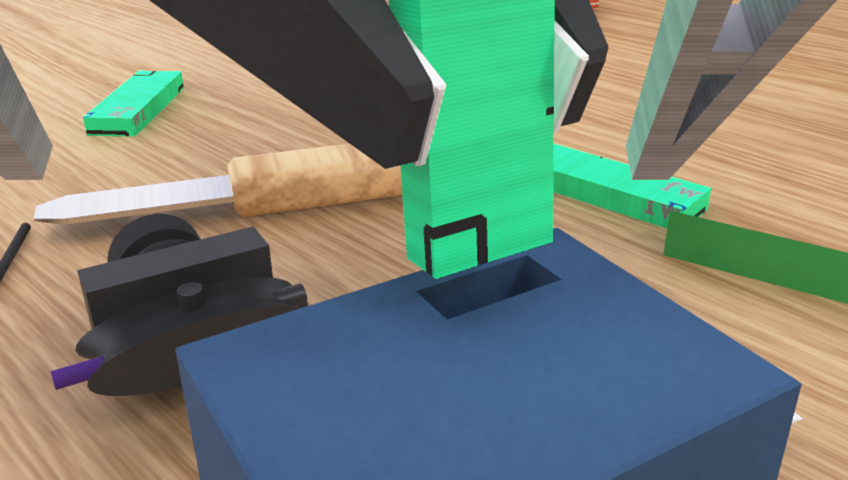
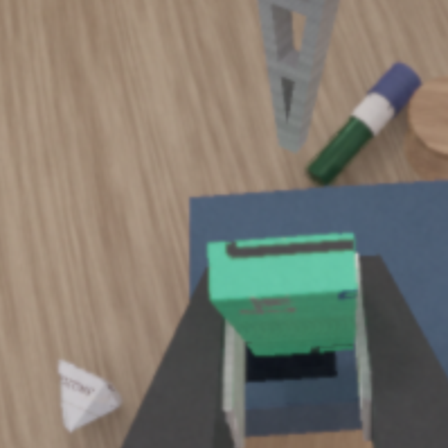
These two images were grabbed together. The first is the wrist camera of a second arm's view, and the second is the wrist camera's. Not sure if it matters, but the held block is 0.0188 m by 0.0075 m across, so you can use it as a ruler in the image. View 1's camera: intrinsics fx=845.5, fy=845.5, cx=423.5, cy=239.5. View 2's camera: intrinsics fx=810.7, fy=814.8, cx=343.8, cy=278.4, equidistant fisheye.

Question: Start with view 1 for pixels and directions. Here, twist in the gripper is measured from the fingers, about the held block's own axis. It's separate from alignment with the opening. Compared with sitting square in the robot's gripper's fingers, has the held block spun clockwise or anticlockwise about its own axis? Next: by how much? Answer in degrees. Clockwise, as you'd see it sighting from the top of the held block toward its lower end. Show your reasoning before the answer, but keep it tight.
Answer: Across its lower end, its midline runs from (420, 269) to (536, 233)
Square in the fingers, that would run from (420, 269) to (536, 233)
So it's rolled about 0°
Final answer: 0 degrees
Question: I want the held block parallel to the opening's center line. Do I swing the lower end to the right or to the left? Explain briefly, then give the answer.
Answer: Lower end at (480, 250)
30 mm back along its center line: (473, 26)
If it were straight, that would be at (485, 30)
The difference has a component of 12.6 px to the left
At about 8.38 px/mm, that's 12.6 / 8.38 = 1.5 mm
Its top leans asin(1.5 / 30) = 3° that way, so its lower end points to the right
Final answer: Left
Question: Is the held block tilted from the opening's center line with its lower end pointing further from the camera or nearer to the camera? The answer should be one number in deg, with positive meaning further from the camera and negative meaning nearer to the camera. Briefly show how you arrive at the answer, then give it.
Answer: If it were straight, the held block would be seen about 60° from end-on
It's seen about 65° from end-on
Its top leans 65 - 60 = 5° further from the camera, so its lower end points nearer to the camera
Final answer: -5
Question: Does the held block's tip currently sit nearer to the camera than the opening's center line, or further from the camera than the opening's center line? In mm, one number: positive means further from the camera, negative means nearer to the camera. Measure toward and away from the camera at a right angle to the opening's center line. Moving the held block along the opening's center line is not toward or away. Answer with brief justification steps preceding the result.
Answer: View 1: lower end at (480, 250), opening at (489, 285)
View 2: lower end at (303, 333), opening at (287, 359)
Let g be the gap along the axis, d the offset away from view 1's camera, and s the offset to the right in view 1
s ≈ -1.4 mm
In view 1 it looks 4.6 mm out along the axis: 0.85 g + 0.53 d = 4.6
In view 2 it looks 3.9 mm out along the axis: 0.23 g - 0.64 d + 0.74 s = 3.9
Solving: g = 8.3 mm, d = -4.7 mm
Final answer: -4.7
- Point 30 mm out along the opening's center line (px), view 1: (495, 86)
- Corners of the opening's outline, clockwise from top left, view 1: (415, 291), (527, 254), (561, 279), (447, 319)
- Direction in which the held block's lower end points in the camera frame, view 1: [0.06, 0.91, 0.41]
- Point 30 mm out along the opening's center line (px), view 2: (275, 321)
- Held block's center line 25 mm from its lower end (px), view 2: (296, 310)
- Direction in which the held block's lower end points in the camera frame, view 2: [0.00, 0.22, 0.98]
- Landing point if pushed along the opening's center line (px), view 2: (305, 343)
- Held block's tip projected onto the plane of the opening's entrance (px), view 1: (479, 302)
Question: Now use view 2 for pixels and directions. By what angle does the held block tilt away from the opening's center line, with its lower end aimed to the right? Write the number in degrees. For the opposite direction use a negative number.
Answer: 0
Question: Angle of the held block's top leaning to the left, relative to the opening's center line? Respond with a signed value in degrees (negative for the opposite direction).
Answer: 0
